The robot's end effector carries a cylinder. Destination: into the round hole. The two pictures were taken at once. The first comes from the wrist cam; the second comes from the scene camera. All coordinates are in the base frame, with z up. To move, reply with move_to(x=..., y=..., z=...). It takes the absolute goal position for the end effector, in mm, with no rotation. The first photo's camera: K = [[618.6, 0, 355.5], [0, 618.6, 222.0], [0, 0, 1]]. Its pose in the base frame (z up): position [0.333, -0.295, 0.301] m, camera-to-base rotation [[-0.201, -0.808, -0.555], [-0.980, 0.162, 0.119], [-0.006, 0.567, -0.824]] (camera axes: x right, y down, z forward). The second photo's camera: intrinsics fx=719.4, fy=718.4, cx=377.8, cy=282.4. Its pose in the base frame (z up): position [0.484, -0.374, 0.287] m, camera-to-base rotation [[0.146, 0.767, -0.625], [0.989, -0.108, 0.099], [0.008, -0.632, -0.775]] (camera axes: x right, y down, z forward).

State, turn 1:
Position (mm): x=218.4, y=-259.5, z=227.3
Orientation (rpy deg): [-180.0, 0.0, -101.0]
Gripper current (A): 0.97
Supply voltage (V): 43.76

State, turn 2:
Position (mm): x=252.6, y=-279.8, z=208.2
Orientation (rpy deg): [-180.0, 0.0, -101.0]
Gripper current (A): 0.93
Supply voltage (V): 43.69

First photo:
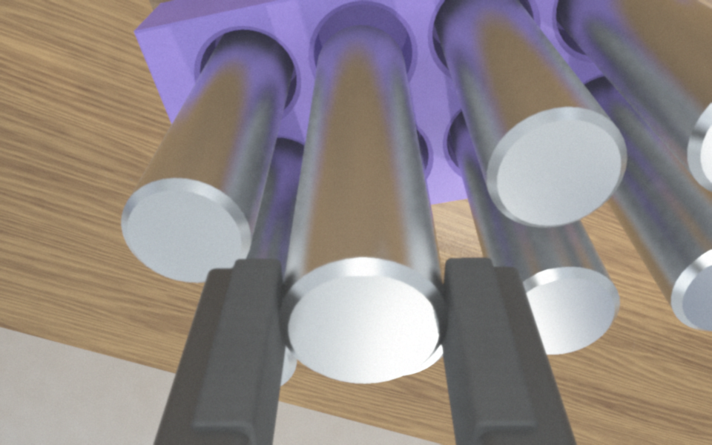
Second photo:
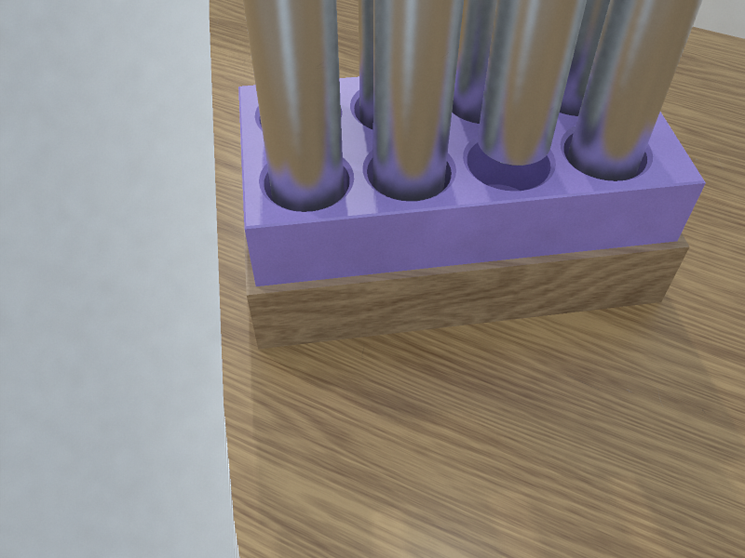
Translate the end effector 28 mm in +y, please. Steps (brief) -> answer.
Now at x=252.6, y=-279.8, z=208.2
Move by x=0.0, y=28.0, z=0.0
x: 252.6 + 0.0 = 252.6
y: -279.8 + 28.0 = -251.8
z: 208.2 + 0.0 = 208.2
Answer: move_to(x=252.6, y=-251.8, z=208.2)

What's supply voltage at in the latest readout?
43.69 V
